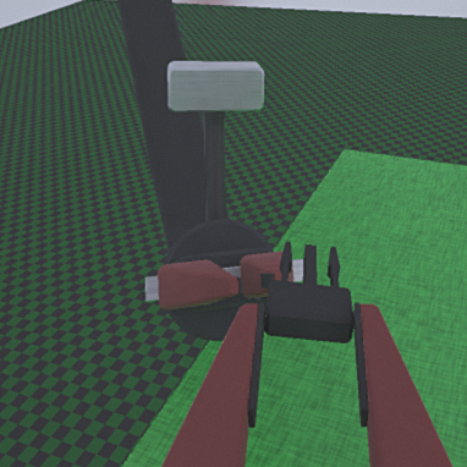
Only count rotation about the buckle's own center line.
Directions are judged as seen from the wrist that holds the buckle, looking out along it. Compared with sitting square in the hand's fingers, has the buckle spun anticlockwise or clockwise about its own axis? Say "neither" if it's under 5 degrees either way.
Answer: clockwise

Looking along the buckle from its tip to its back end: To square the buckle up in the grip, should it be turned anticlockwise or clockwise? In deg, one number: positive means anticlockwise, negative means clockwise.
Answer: -7

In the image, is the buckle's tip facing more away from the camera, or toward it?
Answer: away

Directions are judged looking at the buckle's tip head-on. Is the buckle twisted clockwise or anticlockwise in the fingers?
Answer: anticlockwise
